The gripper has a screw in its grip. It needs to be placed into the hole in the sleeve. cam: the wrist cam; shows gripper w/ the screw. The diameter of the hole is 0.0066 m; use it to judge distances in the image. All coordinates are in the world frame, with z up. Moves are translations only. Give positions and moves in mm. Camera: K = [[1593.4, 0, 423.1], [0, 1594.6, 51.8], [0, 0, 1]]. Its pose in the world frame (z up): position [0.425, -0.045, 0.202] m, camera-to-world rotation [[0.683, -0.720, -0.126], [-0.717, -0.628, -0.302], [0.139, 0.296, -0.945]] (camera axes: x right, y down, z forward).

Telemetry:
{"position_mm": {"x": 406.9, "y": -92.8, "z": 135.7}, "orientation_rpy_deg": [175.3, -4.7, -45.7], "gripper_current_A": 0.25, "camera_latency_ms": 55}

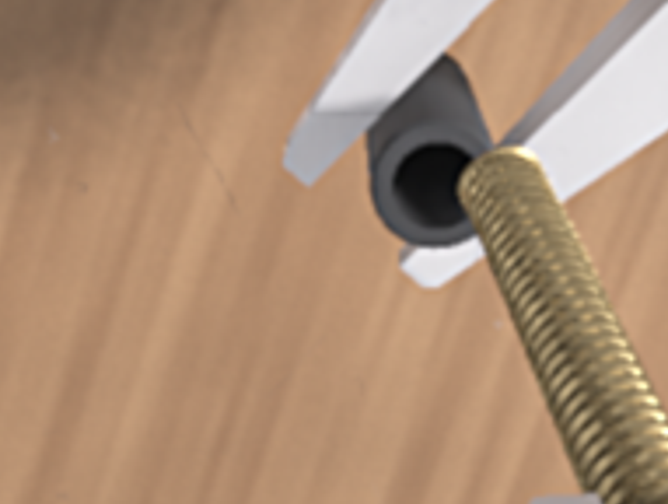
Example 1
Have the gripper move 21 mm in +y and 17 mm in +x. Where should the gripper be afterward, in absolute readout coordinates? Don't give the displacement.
{"x": 423.9, "y": -71.8, "z": 135.7}

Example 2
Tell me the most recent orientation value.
[175.3, -4.7, -45.7]
